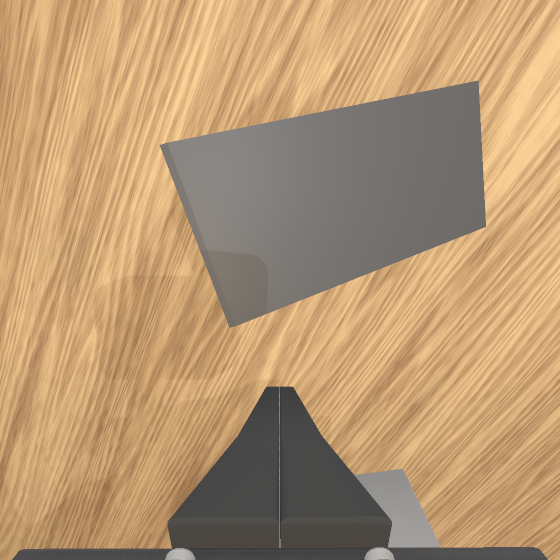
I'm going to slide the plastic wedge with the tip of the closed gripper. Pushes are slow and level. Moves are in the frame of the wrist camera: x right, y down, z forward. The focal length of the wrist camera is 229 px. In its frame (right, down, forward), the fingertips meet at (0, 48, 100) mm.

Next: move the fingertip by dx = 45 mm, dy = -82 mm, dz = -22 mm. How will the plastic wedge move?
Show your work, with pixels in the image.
The push goes from (279, 389) to (411, 181).
In the image, it goes mostly up.
The center of mass is at (316, 209).
The push's line passes right of the center of mass.
Pushing up, right of the center of mass, turns it counterclockwise.
Answer: It slides, and turns counterclockwise by about 30° (seen from above).

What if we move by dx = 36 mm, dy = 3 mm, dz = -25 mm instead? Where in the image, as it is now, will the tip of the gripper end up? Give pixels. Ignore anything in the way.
(387, 435)
